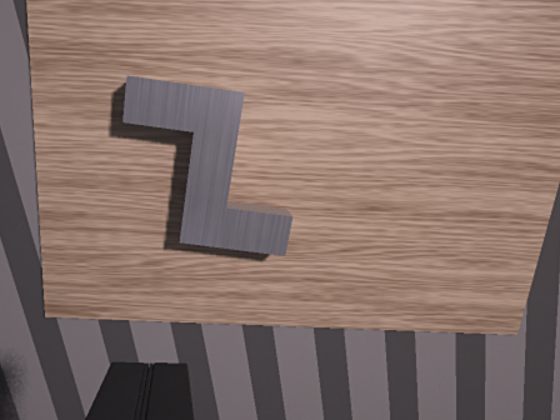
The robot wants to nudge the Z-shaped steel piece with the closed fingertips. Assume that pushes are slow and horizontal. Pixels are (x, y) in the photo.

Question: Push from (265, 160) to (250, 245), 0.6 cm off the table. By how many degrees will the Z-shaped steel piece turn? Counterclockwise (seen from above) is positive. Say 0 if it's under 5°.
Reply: -16
